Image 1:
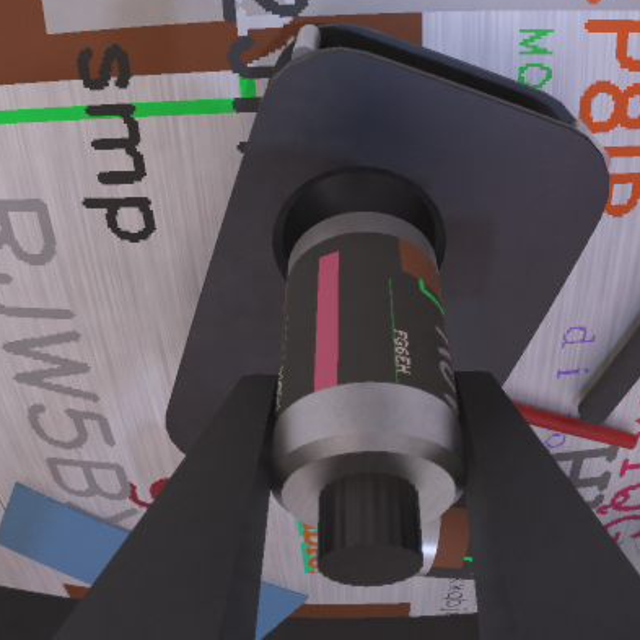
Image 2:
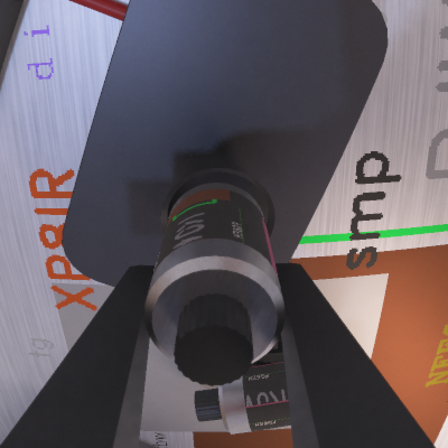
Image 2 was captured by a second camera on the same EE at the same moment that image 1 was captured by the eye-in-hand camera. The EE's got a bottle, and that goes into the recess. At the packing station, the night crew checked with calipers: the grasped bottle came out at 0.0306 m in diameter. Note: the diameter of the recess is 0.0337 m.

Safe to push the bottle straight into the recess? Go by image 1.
No. Swing the bottle's back end 8 degrees toward the viewer, pivoting on its leading end. Then slide it straight in.
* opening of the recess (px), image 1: [359, 245]
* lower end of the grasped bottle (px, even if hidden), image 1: [362, 264]
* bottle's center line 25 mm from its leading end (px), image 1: [365, 353]
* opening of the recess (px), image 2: [218, 220]
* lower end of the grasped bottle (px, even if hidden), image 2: [216, 226]
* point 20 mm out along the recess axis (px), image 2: [218, 253]
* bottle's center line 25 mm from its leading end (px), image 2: [215, 261]
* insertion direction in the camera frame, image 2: [0.04, -0.30, 0.95]
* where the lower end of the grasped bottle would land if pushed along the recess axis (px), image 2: [216, 217]
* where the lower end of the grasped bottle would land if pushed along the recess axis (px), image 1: [362, 249]
